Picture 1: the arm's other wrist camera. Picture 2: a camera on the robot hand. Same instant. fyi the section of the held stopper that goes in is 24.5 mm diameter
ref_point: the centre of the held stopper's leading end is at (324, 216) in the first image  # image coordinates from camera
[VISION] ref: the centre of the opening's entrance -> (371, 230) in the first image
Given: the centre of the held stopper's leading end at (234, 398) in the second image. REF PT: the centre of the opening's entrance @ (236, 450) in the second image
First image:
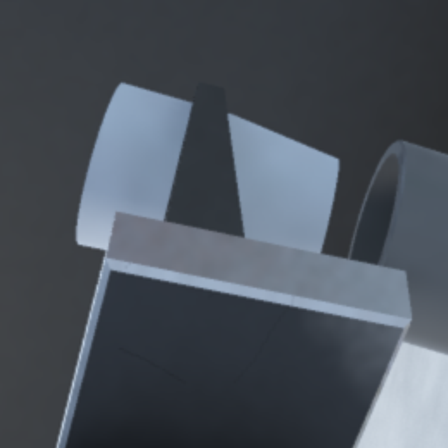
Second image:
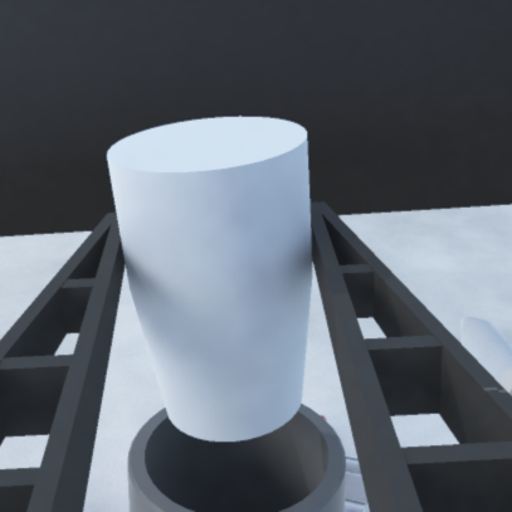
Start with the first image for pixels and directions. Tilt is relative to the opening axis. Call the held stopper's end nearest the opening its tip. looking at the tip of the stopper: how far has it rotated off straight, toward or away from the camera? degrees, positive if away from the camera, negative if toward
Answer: -4°

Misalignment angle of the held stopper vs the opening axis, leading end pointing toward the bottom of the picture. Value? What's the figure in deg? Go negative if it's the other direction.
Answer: -3

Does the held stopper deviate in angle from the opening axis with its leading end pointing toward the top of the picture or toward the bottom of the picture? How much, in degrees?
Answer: 3° up

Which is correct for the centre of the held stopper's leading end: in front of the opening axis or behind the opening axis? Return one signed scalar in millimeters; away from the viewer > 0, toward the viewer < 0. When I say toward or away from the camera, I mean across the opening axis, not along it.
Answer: 0
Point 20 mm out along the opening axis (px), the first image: (252, 193)
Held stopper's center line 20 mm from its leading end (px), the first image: (202, 187)
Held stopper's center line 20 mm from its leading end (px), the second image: (219, 260)
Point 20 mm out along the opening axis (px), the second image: (235, 316)
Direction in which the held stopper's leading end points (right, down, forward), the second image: [0.10, 0.98, 0.16]
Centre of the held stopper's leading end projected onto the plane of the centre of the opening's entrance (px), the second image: (234, 449)
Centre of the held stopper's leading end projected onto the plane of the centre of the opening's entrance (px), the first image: (371, 230)
